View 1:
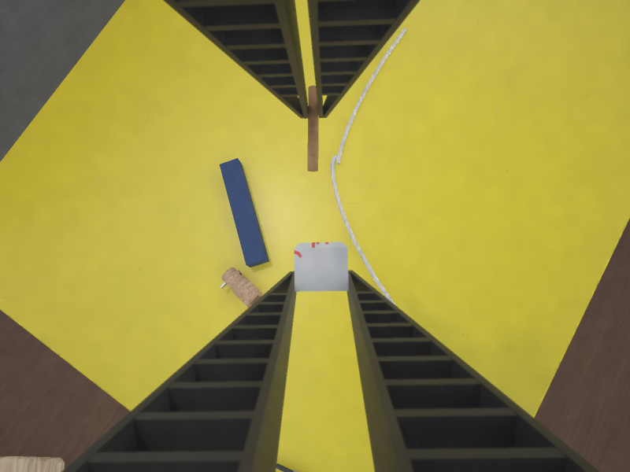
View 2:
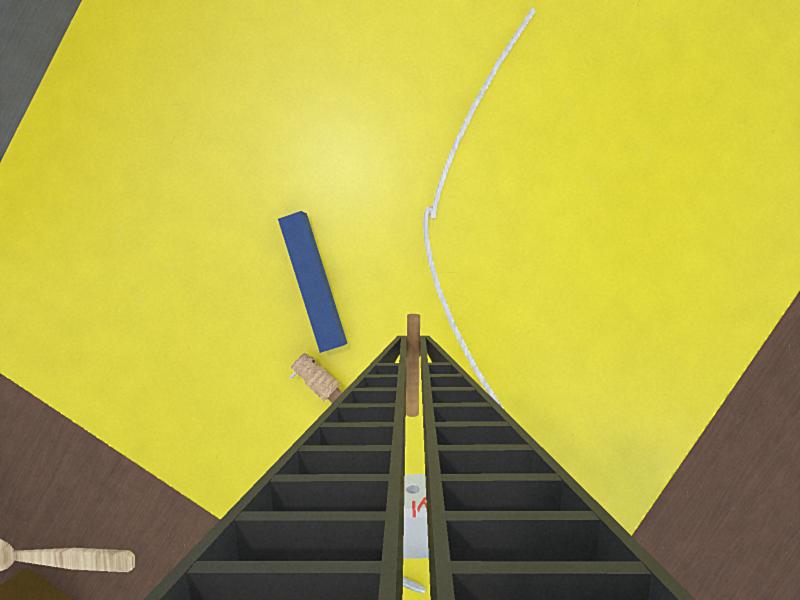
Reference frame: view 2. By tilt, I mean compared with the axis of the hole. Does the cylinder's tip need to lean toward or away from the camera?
It needs to lean away from the camera.
